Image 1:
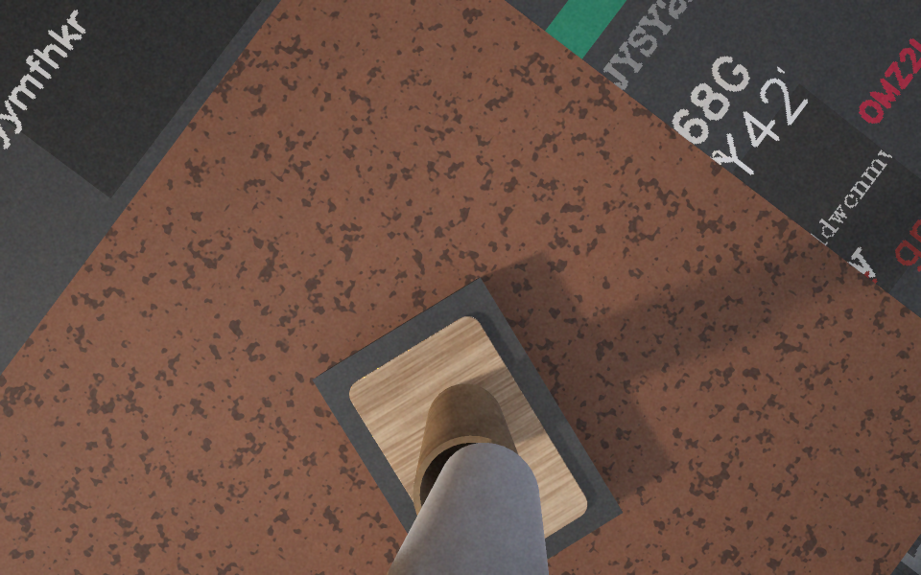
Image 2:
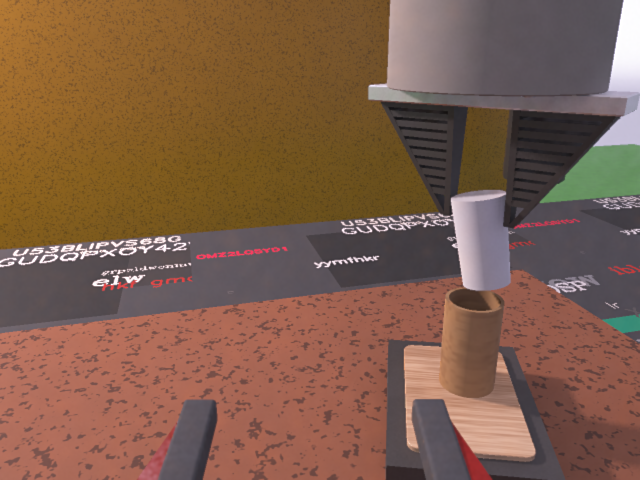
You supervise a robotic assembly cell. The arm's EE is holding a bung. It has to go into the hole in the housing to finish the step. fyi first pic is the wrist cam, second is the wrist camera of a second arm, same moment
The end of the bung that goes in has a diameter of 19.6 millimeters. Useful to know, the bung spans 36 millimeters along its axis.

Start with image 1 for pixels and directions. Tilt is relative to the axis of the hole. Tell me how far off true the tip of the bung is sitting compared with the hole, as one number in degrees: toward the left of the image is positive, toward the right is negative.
-11.0°

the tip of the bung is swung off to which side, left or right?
right

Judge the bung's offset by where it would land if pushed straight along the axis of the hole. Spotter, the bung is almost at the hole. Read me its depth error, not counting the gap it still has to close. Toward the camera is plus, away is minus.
+3 mm

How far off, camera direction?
3 mm too close to the camera.

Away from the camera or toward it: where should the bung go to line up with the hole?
Away from it

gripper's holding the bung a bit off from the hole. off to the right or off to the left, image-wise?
to the right
